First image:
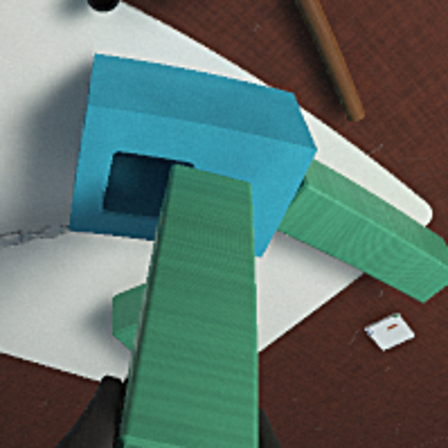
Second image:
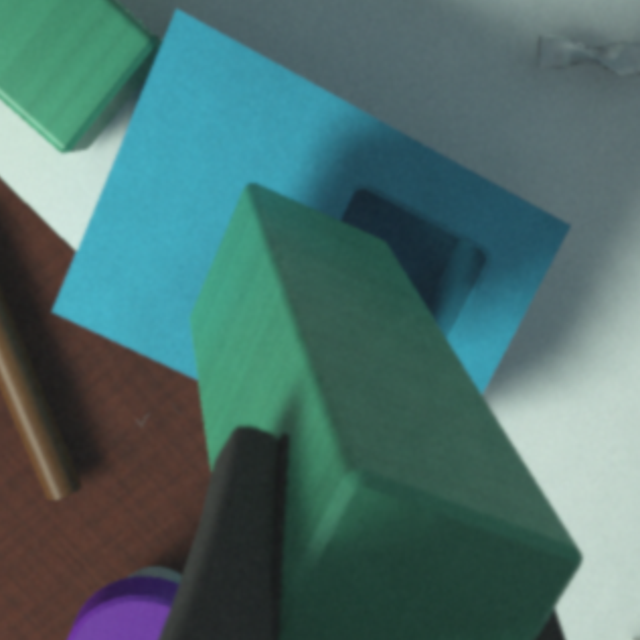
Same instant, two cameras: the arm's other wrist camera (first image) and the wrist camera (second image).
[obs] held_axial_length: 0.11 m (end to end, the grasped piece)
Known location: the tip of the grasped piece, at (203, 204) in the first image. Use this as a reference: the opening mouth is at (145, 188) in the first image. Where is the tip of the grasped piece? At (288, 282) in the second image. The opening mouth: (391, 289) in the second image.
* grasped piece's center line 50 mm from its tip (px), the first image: (194, 298)
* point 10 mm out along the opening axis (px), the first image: (146, 206)
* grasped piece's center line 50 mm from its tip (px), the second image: (329, 394)
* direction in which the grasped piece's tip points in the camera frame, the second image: [-0.20, -0.52, 0.83]
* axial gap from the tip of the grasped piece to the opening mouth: 12 mm
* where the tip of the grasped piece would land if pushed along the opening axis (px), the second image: (287, 274)
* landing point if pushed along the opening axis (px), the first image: (200, 184)
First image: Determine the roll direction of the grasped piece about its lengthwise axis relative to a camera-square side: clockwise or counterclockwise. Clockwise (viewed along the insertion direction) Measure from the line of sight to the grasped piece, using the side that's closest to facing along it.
clockwise
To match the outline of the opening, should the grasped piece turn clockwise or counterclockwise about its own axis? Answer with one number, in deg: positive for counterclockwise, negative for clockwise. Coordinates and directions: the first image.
-2
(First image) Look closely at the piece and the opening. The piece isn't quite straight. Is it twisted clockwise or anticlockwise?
anticlockwise
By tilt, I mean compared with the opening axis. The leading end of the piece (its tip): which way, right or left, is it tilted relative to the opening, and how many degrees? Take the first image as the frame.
Right, 7°
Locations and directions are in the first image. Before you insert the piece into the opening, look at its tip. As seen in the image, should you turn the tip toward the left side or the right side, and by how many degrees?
The left side, 7 degrees
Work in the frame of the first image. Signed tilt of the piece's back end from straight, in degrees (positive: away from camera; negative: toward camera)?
-10°
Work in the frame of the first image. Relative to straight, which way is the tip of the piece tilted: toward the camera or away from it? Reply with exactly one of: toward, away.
away
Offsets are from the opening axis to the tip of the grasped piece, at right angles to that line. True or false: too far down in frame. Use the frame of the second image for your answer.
False
